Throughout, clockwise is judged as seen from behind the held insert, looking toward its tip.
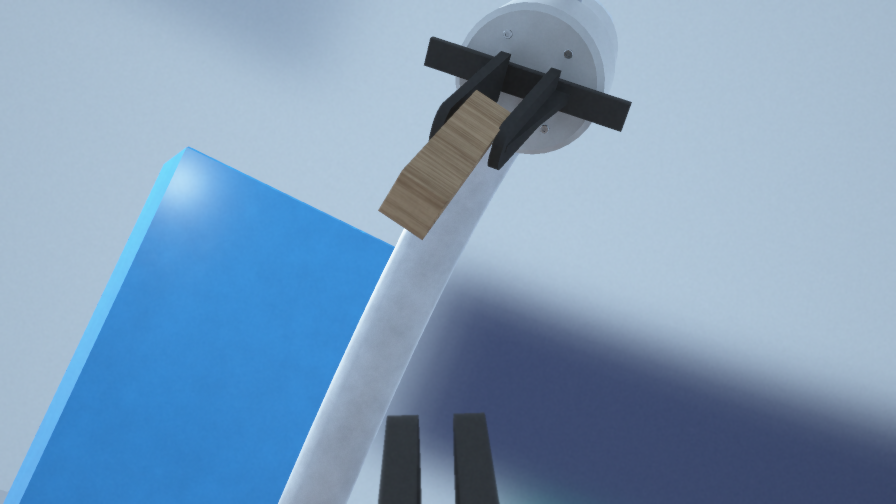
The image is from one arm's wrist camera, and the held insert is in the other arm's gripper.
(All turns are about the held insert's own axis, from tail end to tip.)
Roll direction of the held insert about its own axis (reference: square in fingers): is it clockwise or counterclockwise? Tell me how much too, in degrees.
Counterclockwise, 16 degrees
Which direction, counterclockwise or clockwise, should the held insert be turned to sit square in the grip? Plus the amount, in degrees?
Clockwise, 16 degrees
